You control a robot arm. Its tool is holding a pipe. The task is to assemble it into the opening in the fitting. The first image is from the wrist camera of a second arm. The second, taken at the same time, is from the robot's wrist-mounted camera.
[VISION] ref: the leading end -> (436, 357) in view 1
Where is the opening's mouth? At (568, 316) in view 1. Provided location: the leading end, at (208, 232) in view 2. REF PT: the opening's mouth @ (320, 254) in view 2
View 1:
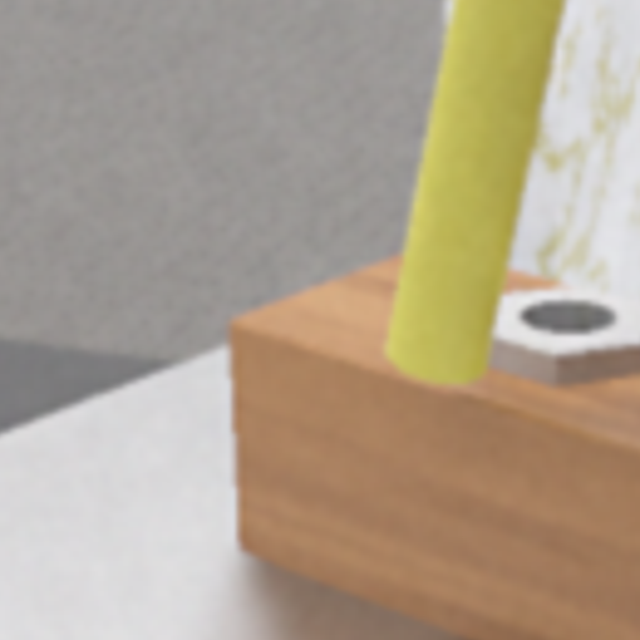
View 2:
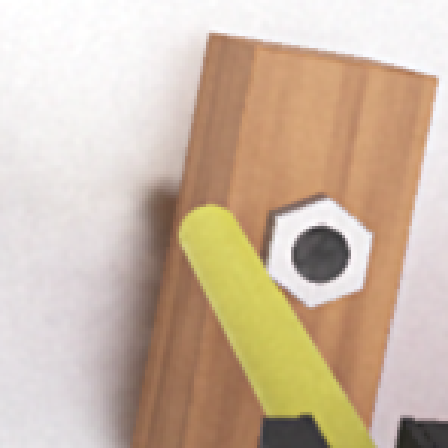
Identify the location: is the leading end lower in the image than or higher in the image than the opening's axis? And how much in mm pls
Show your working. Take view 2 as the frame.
Leading end at (208, 232), opening at (320, 254)
Gap along the axis ≈ 1.2 mm
Pushed straight in, it lands at (206, 230)
Its miss has a component of 23.8 px up in the image
Scale that way ≈ 5.75 px/mm
Offset = 23.8 / 5.75 = 4.1 mm
=> Higher, 4.1 mm
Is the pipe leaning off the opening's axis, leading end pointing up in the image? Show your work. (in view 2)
Leading end at (208, 232)
30 mm back along its center line: (269, 340)
If it were straight, that would be at (274, 296)
The difference has a component of 45.8 px down in the image
At about 6.96 px/mm, that's 45.8 / 6.96 = 6.6 mm
Its back end leans asin(6.6 / 30) = 13° that way, so its leading end points up in the image
=> Yes
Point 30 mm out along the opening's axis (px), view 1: (575, 23)
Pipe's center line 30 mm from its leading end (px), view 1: (496, 68)
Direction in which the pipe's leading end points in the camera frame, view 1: [-0.21, 0.81, 0.55]
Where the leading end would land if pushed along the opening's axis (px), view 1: (436, 369)
